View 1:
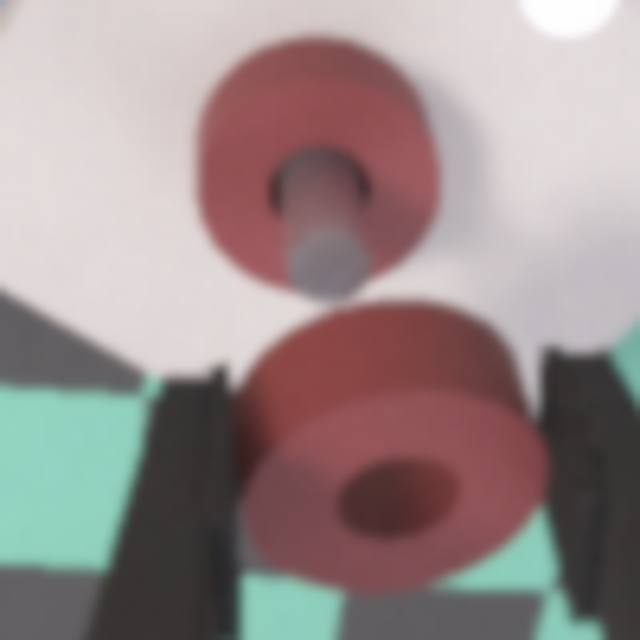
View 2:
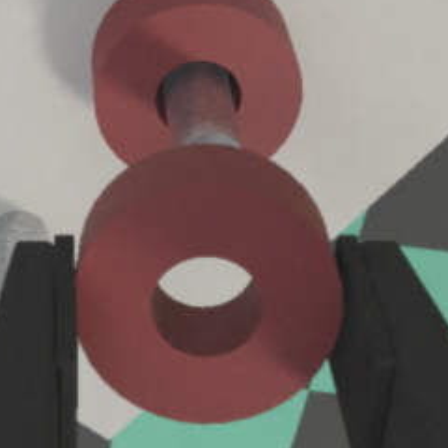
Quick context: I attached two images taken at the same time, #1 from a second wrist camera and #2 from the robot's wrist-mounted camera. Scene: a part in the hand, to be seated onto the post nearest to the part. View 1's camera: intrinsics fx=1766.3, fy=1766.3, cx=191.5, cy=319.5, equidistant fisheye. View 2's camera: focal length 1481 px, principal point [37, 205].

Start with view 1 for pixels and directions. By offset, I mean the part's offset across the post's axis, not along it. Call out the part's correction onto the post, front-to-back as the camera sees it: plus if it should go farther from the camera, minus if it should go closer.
-1.6 mm
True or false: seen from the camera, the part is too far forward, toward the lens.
False
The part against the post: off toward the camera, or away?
away
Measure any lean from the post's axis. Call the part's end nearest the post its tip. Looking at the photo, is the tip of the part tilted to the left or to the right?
To the left.
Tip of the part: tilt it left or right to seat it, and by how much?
Right by 3°
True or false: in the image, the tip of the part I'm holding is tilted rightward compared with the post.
False
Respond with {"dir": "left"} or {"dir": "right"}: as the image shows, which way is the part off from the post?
{"dir": "right"}
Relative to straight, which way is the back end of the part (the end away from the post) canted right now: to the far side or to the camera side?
Far side
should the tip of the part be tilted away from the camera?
yes
